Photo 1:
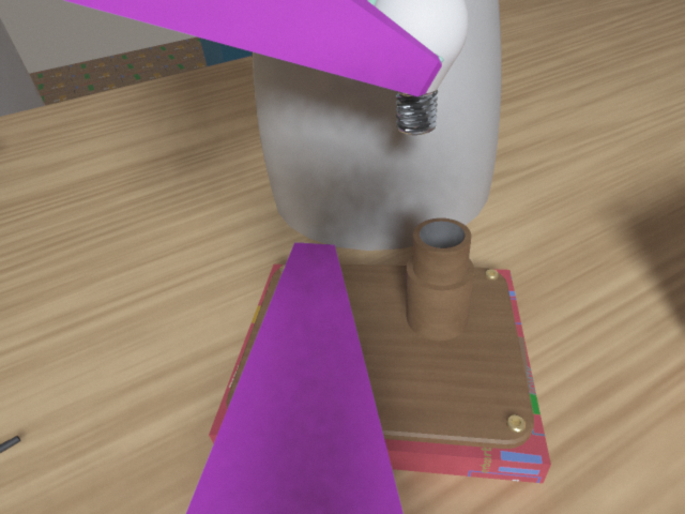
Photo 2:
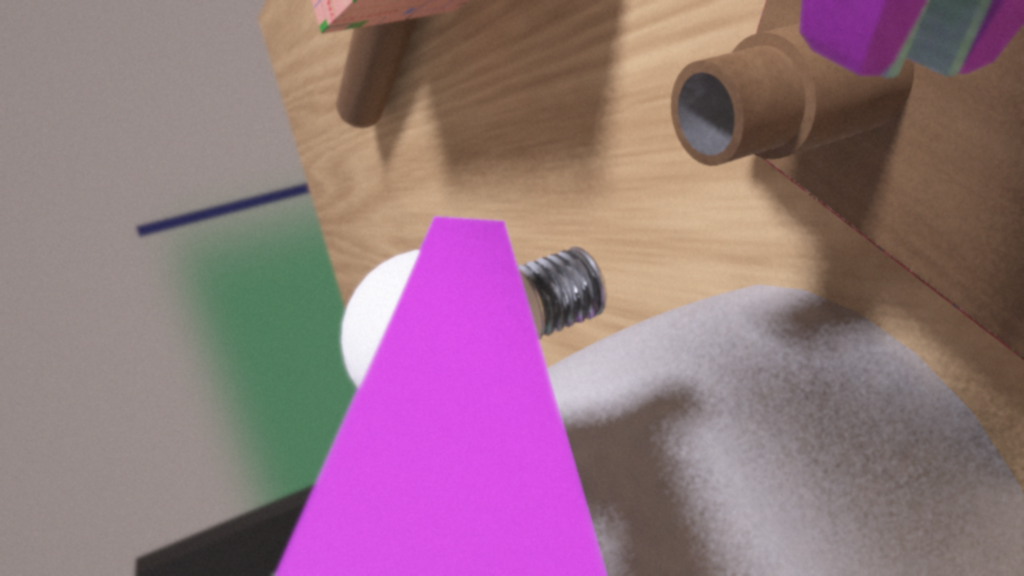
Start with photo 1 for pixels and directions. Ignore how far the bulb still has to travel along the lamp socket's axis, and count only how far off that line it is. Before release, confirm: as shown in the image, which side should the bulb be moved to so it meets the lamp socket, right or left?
Right

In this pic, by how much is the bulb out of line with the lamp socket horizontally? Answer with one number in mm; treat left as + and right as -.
+8.7 mm

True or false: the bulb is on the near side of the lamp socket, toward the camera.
False

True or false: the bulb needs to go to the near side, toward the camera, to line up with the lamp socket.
True

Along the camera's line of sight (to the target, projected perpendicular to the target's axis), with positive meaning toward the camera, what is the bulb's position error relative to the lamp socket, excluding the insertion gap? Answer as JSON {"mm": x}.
{"mm": -19.4}
